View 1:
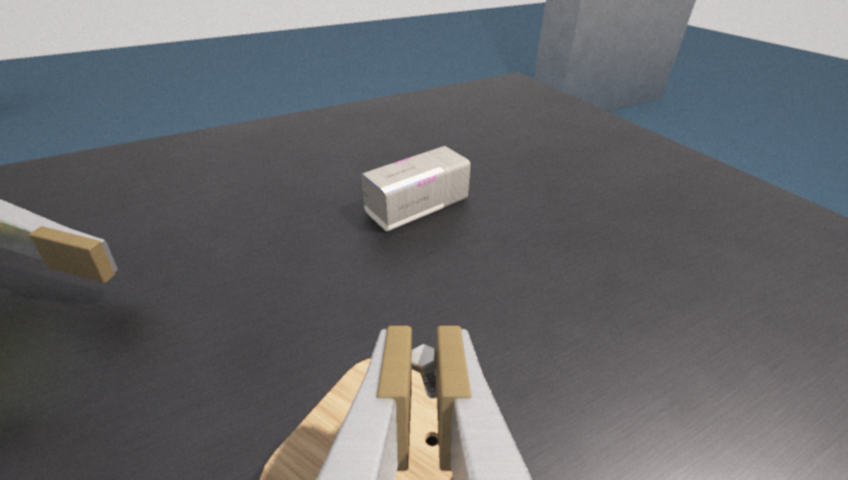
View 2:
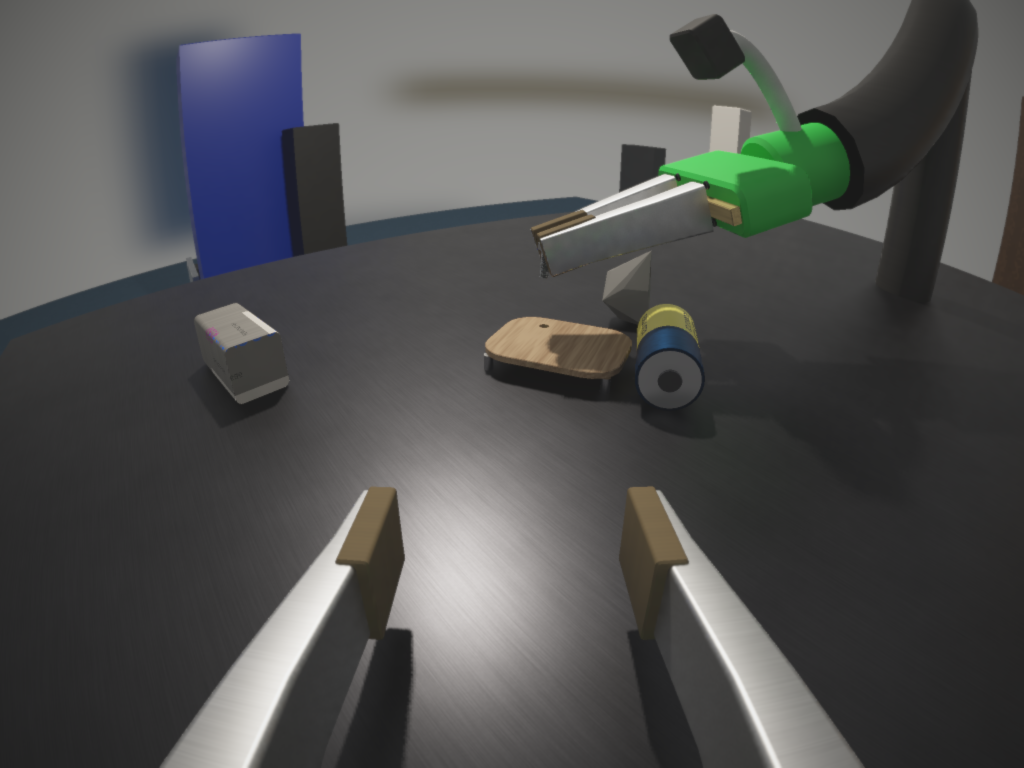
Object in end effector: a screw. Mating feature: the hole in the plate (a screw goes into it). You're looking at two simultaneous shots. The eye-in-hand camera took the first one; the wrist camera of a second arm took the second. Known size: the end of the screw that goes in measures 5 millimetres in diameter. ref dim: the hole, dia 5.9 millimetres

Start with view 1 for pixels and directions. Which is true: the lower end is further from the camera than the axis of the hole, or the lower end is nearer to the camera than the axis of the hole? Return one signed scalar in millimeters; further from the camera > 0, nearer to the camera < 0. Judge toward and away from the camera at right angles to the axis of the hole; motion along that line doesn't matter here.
1.1

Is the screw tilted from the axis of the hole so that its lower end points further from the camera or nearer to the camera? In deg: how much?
further, 0.7°

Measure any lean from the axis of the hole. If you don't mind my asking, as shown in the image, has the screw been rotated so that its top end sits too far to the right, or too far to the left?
Its top end sits 9.5° too far to the left.

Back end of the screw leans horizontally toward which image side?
Left
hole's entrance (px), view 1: (432, 438)
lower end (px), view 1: (433, 392)
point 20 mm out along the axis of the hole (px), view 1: (432, 411)
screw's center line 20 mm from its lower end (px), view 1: (423, 357)
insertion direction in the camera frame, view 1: [0.00, 0.78, 0.62]
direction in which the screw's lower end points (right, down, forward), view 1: [0.16, 0.77, 0.62]
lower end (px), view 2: (543, 276)
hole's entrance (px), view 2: (544, 326)
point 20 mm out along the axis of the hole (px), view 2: (545, 293)
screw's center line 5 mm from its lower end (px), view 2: (544, 268)
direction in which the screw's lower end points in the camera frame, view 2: [-0.04, 0.79, 0.61]
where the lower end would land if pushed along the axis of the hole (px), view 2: (542, 326)
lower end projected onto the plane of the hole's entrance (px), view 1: (432, 435)

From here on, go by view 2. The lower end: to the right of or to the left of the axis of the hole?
left
